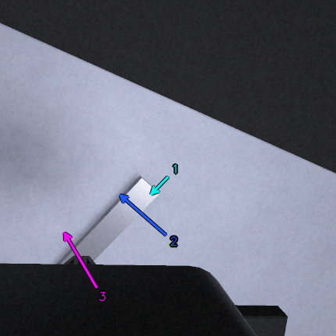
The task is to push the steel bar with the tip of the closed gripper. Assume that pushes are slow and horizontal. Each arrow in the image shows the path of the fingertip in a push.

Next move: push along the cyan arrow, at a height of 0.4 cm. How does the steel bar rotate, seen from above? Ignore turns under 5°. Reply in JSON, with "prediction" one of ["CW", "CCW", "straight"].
{"prediction": "straight"}
